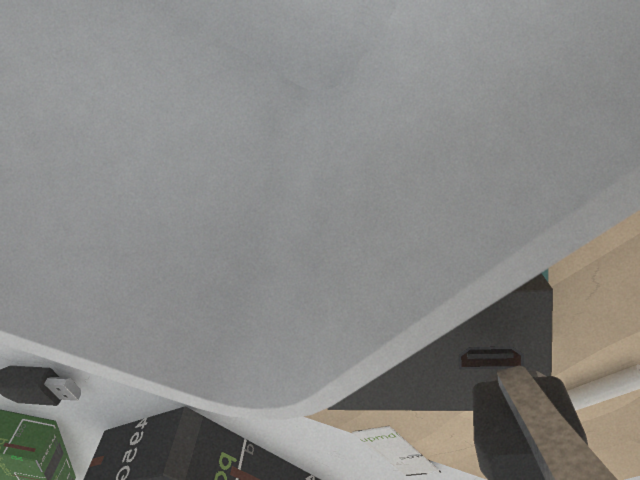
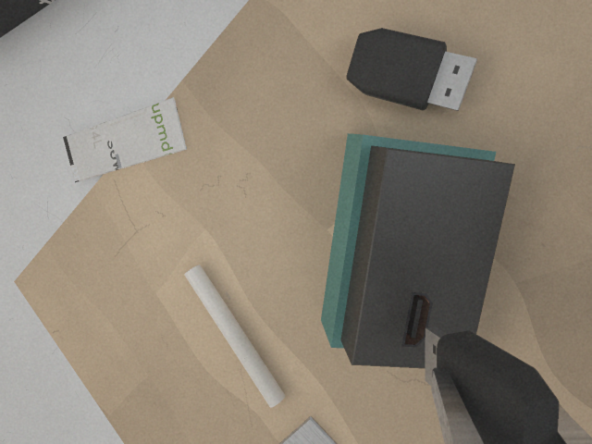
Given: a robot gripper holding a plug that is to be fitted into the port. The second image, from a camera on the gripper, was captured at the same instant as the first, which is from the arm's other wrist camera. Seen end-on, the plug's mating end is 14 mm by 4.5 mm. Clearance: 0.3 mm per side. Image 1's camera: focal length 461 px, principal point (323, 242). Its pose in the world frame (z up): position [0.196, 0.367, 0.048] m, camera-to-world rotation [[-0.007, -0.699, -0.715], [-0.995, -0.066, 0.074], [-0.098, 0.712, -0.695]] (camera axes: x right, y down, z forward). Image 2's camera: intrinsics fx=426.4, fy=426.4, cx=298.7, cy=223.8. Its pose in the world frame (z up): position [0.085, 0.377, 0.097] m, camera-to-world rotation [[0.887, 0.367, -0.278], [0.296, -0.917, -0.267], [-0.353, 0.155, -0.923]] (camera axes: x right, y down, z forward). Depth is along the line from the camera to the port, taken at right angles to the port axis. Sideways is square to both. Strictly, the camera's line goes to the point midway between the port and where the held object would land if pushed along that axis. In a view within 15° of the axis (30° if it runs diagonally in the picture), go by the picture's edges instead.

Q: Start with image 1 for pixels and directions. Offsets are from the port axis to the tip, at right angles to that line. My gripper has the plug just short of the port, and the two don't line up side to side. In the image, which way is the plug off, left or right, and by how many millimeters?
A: Right, 4 mm

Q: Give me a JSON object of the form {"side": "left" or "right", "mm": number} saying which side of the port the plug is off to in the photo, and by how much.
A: {"side": "right", "mm": 4}

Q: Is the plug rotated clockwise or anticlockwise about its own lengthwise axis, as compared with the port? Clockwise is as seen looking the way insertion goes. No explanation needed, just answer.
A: anticlockwise

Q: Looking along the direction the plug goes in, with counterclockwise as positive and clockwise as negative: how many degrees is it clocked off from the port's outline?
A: 9°

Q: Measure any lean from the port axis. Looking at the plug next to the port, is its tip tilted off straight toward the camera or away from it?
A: Its tip is tilted off away from the camera.

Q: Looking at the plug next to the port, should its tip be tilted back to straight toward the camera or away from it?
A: Its tip should be tilted back toward the camera.

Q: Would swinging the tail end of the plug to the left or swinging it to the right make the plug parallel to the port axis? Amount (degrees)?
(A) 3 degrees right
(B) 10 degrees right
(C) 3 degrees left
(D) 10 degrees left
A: A

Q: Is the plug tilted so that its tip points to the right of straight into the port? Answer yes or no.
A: yes
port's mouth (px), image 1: (490, 357)
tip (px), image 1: (514, 381)
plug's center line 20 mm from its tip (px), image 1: (525, 428)
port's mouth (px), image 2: (417, 320)
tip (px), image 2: (432, 352)
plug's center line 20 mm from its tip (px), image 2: (487, 394)
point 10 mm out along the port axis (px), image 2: (433, 338)
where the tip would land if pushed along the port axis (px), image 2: (416, 333)
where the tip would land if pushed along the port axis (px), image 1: (506, 356)
